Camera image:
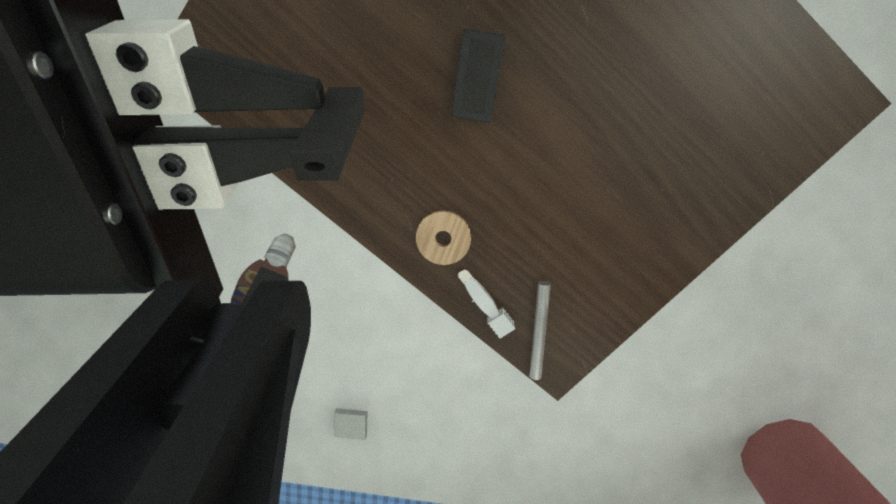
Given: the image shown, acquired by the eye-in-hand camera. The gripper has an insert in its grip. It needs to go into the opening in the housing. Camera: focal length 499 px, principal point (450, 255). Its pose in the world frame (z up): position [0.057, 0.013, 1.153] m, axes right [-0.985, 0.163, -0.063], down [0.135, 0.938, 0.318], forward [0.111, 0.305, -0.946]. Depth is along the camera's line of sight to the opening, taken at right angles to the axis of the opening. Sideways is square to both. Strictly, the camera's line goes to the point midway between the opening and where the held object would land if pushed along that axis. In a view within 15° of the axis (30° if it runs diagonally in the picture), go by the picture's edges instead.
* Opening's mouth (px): (314, 166)
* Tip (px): (288, 236)
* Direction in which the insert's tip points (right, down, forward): [0.02, -0.59, 0.80]
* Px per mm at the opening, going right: 5.3
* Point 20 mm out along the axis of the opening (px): (287, 221)
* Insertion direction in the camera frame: [0.01, -0.60, 0.80]
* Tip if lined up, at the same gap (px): (286, 224)
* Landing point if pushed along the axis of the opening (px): (315, 177)
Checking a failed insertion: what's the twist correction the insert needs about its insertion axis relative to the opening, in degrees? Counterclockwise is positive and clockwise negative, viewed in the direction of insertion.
29.2°
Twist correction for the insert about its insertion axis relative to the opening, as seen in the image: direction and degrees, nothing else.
counterclockwise 29.2°
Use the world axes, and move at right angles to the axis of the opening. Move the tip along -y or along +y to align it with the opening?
-y
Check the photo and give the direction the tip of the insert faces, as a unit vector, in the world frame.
[-0.01, -0.31, -0.95]
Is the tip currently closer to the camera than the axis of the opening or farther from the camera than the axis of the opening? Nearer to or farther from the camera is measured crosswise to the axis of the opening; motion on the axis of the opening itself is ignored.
Farther
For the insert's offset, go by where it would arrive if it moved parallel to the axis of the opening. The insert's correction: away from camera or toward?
Toward the camera.
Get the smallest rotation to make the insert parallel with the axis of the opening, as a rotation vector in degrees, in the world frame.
[-1, -1, 0]
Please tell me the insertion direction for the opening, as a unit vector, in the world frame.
[0.00, -0.32, -0.95]
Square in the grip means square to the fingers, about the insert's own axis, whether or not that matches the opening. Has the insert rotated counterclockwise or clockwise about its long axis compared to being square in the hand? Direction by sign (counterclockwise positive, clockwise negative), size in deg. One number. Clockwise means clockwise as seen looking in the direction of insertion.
-29.2
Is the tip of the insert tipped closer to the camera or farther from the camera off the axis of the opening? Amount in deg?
0.2 degrees farther
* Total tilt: 1.0 degrees
